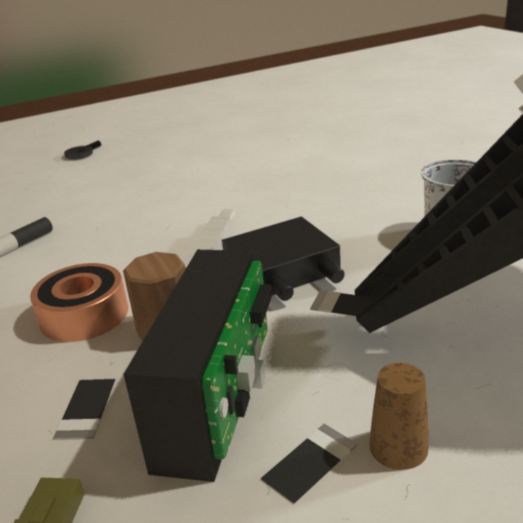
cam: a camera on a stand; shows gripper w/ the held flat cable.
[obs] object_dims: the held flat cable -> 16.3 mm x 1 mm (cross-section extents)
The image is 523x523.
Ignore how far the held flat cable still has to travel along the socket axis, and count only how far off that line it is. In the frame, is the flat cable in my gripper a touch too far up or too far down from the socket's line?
up
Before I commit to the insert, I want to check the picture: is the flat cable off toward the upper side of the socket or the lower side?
It's off toward the upper side in the picture.
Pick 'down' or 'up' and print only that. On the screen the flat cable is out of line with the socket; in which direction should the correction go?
down
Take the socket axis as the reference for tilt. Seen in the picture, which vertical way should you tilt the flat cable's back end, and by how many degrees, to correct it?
Up, 5°
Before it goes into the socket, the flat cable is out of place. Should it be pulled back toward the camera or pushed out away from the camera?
Pulled back
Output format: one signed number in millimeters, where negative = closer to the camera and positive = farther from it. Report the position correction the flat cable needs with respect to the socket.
-33.8
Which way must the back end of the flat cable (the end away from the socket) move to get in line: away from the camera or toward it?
Away from the camera
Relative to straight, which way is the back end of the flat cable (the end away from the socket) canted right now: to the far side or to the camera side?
Camera side
